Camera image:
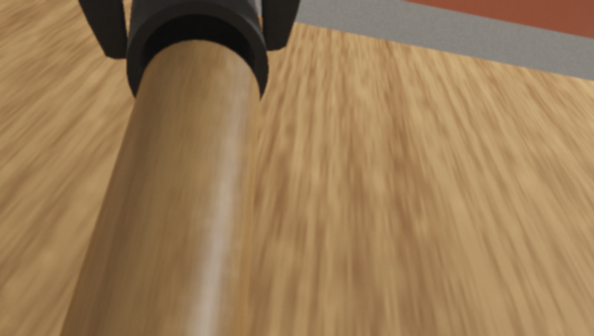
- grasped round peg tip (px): [200, 97]
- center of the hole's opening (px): [198, 71]
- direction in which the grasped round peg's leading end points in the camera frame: [-0.03, -0.60, 0.80]
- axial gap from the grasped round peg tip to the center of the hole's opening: 10.1 mm
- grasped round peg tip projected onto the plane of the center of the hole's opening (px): [199, 80]
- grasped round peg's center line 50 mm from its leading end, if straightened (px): [207, 203]
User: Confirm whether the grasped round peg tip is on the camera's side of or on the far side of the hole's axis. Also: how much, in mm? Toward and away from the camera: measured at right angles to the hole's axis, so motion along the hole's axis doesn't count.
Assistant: far side, 2.5 mm
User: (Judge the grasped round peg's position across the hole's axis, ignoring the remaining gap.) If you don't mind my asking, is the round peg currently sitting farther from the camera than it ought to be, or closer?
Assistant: farther
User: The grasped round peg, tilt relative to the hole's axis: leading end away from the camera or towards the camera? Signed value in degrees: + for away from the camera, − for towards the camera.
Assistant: 0
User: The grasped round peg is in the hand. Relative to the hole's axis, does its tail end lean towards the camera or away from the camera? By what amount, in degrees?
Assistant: 0°
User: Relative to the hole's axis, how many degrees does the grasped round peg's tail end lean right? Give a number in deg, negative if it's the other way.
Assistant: -6
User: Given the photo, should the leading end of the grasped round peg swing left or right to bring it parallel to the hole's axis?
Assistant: left
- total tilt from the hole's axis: 6°
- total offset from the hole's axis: 2.5 mm
